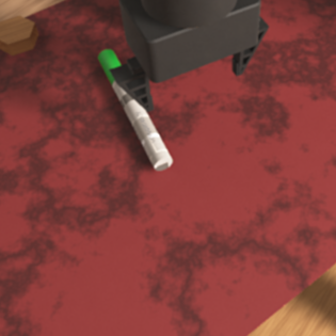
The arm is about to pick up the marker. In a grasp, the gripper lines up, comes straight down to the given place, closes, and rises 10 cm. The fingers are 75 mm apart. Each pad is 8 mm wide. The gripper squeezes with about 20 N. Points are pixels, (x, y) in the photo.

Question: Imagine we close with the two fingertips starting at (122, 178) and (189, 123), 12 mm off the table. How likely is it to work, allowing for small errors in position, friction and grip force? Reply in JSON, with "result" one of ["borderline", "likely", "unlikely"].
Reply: {"result": "unlikely"}
